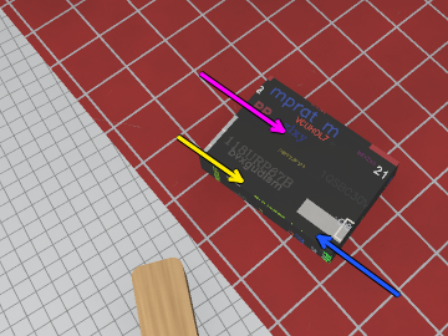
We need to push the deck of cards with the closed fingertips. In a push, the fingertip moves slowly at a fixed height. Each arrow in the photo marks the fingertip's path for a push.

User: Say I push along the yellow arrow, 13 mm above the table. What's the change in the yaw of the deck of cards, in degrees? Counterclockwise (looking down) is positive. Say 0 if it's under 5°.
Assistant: 14
